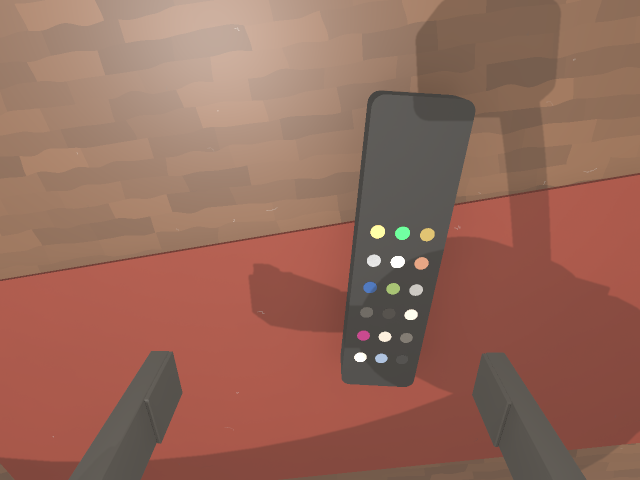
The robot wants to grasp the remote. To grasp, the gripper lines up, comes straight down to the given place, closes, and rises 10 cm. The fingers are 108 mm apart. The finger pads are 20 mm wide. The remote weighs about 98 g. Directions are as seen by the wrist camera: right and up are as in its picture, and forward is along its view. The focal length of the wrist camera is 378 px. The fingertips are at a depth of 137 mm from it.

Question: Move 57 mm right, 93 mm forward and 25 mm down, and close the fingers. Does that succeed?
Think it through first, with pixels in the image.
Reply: Open fingertips: (328, 360) and (506, 361)
Their height above the table: 9 mm
Way in: clear.
The fingers overlap it by 8 mm from their tips.
Width at the pads: 44 mm
Once gripped, the pads press on it head-on.
Weight: about 98 g
Center of mass: (393, 260), 69 mm horizontally from the middle of where it's gripped
The pads can hold that.
Answer: Yes.
